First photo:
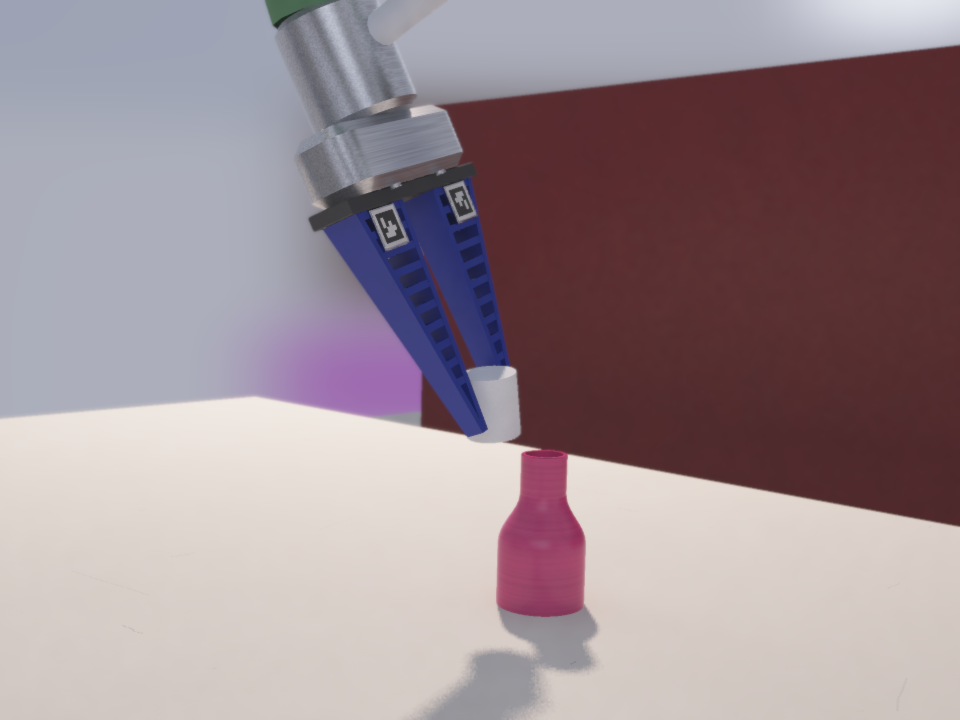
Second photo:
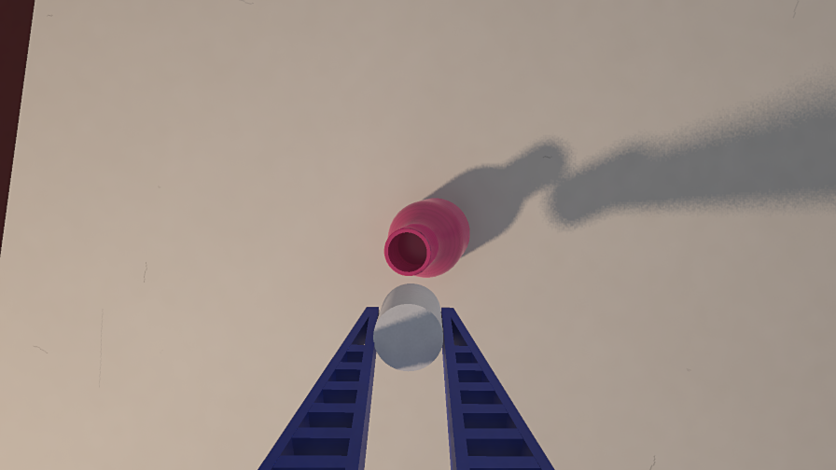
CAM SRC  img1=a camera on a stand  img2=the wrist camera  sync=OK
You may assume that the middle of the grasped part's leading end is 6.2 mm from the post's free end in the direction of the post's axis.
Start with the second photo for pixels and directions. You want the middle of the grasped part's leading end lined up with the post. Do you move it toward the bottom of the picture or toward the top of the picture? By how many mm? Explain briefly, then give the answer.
Leading end at [411, 312], post at [407, 252]
Gap along the axis ≈ 6.2 mm
Pushed straight on, it lands at [414, 307]
Its miss has a component of 54.9 px toward the bottom of the picture
Scale that way ≈ 2.47 px/mm
Offset = 54.9 / 2.47 = 22.2 mm
=> 22.2 mm up
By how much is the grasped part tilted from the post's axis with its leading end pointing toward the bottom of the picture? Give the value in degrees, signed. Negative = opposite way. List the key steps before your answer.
Leading end at [411, 312]
20 mm back along its center line: [409, 330]
If it were straight, that would be at [397, 329]
The difference has a component of 0.7 px toward the bottom of the picture
At about 2.84 px/mm, that's 0.7 / 2.84 = 0.2 mm
Its back end leans asin(0.2 / 20) = 1° that way, so its leading end points toward the top of the picture
=> -1
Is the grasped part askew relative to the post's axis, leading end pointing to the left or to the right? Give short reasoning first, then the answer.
Leading end at [411, 312]
20 mm back along its center line: [409, 330]
If it were straight, that would be at [397, 329]
The difference has a component of 11.1 px to the right
At about 2.85 px/mm, that's 11.1 / 2.85 = 3.9 mm
Its back end leans asin(3.9 / 20) = 11° that way, so its leading end points to the left
=> left
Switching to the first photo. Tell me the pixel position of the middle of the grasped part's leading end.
[493, 434]
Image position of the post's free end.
[544, 453]
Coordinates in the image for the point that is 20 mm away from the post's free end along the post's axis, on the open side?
[545, 405]
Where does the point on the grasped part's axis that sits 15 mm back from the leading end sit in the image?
[490, 400]
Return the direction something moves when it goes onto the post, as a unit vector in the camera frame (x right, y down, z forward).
[-0.02, 1.00, 0.09]
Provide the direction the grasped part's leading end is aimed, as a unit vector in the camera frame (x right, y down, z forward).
[0.08, 0.96, 0.25]
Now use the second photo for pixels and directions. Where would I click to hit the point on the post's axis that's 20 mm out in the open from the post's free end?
[393, 261]
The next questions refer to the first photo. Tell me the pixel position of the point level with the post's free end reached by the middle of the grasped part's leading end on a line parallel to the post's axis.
[493, 449]
